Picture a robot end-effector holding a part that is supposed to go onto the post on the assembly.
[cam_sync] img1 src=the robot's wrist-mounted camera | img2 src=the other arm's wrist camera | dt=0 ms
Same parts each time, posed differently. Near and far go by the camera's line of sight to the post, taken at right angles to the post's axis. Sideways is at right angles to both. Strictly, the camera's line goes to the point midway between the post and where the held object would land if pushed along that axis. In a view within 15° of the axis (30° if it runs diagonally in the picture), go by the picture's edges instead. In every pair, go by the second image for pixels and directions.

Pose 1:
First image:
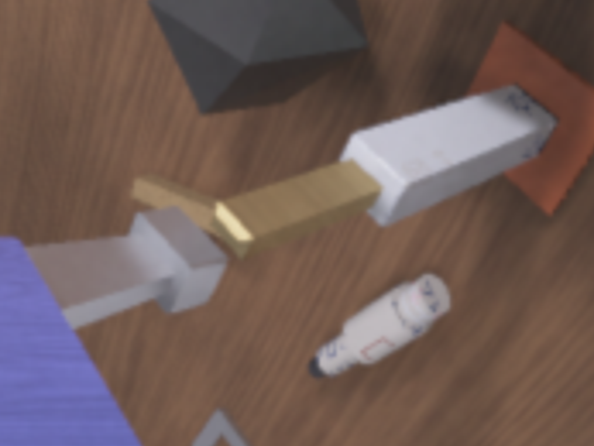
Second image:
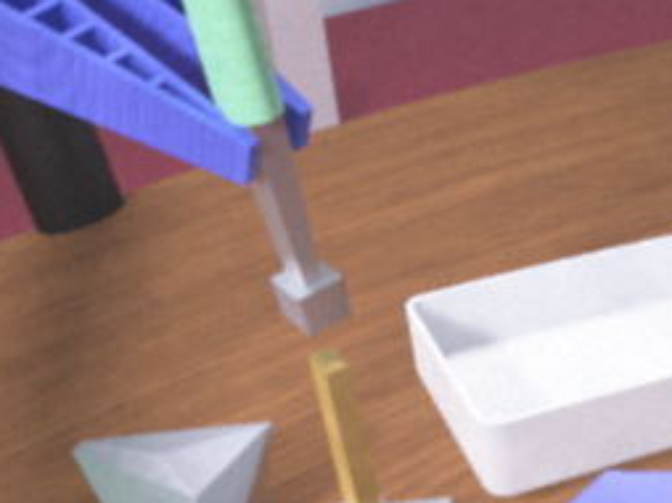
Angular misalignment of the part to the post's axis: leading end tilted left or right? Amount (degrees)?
right, 6°
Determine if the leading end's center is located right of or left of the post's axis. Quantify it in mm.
left, 0.2 mm
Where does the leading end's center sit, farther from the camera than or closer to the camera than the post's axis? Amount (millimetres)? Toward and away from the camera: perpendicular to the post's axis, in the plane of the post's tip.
farther, 1.8 mm
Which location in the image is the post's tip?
(327, 355)
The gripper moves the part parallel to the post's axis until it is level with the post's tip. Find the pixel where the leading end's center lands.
(326, 352)

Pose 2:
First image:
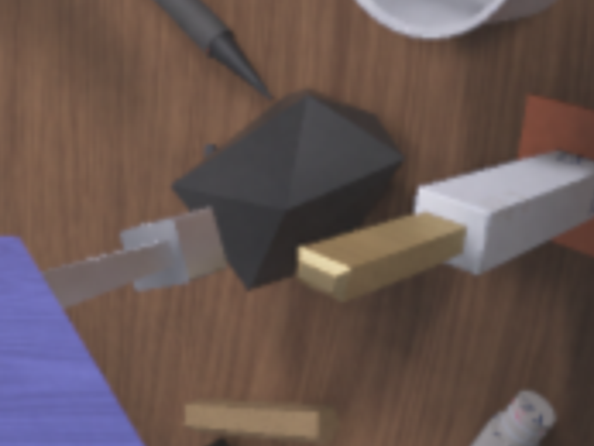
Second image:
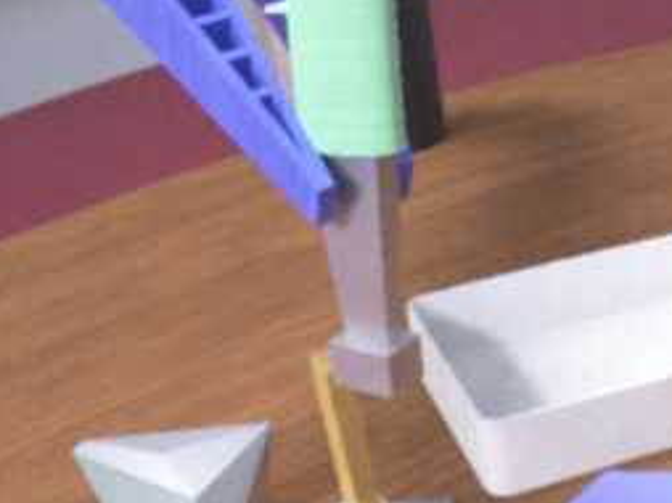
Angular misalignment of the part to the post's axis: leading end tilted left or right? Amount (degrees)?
left, 4°
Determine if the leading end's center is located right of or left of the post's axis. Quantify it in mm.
right, 10.3 mm
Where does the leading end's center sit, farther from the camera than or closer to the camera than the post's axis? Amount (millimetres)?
closer, 25.4 mm
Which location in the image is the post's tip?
(327, 355)
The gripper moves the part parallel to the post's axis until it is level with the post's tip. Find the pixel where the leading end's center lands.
(382, 397)

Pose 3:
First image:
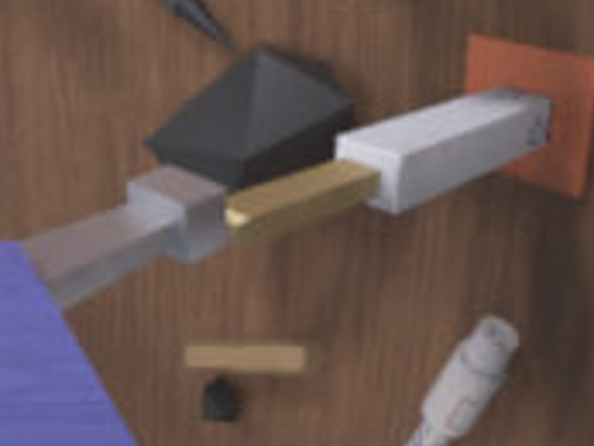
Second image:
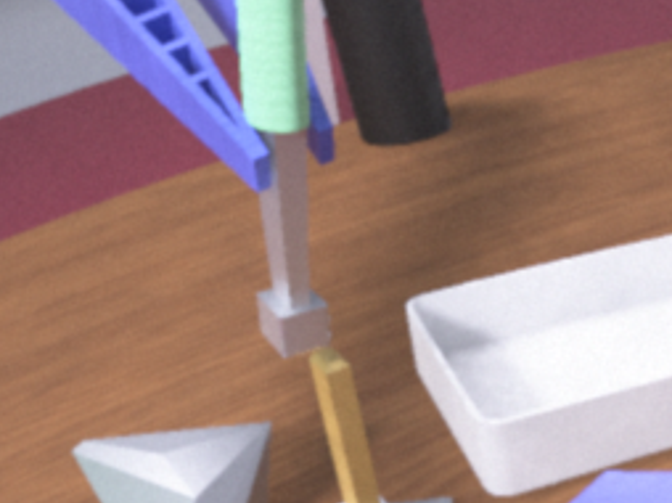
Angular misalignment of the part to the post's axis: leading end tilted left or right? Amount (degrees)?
left, 7°
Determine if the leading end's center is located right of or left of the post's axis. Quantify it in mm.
left, 6.6 mm
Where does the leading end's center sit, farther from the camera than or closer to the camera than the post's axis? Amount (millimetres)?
closer, 1.6 mm
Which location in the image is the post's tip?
(327, 355)
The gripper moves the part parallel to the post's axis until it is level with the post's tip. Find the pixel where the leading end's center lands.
(302, 365)

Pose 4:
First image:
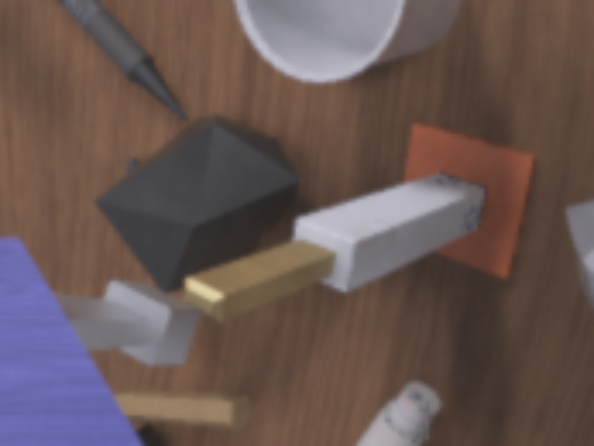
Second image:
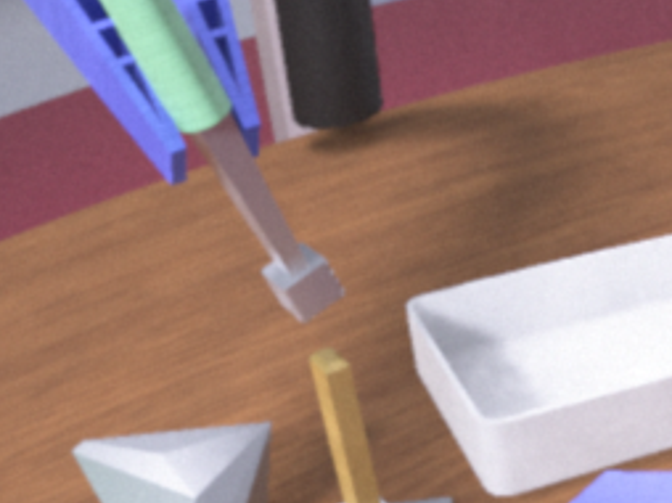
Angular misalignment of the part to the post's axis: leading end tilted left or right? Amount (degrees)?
right, 17°
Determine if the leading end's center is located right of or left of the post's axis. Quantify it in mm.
left, 0.6 mm
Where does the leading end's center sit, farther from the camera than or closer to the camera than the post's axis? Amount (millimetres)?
farther, 2.7 mm
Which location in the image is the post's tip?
(327, 355)
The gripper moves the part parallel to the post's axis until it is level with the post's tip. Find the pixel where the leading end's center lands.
(324, 351)
